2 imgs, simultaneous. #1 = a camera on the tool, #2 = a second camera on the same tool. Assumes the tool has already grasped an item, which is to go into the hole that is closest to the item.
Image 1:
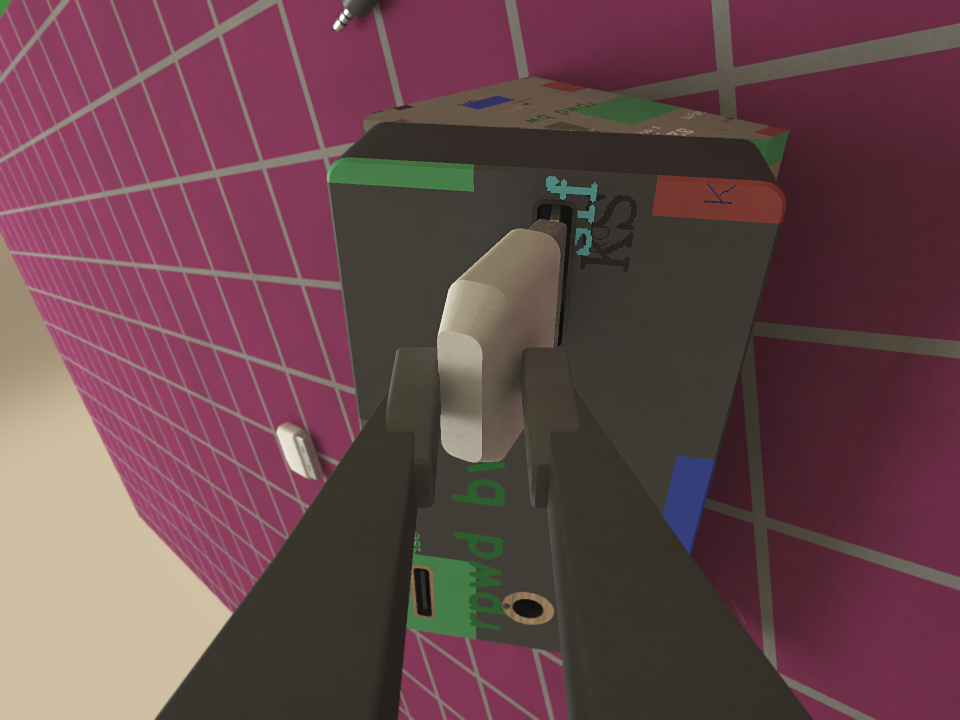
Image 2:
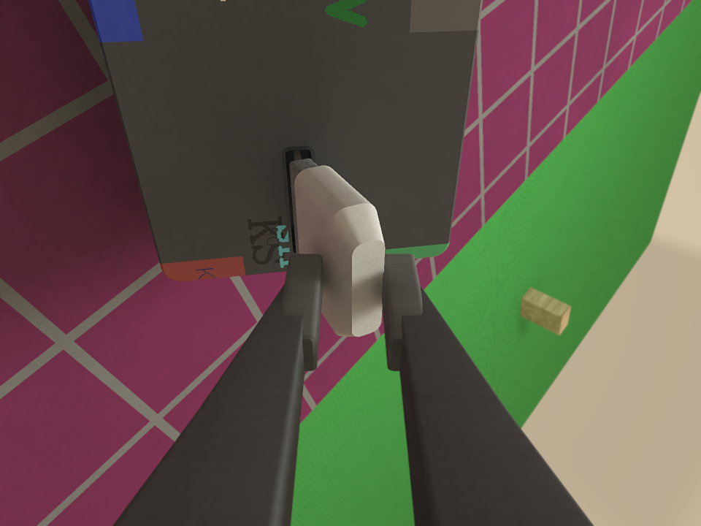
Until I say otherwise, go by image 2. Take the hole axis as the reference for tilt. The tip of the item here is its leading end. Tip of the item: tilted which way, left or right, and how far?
16.1° to the left
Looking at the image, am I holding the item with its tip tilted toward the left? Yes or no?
Yes
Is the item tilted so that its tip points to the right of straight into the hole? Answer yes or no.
no
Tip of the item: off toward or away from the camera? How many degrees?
Toward, 1.9°
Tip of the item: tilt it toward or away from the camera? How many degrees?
Away, 1.9°
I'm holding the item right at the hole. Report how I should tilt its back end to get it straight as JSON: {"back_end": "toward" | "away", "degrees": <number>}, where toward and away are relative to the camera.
{"back_end": "toward", "degrees": 1.9}
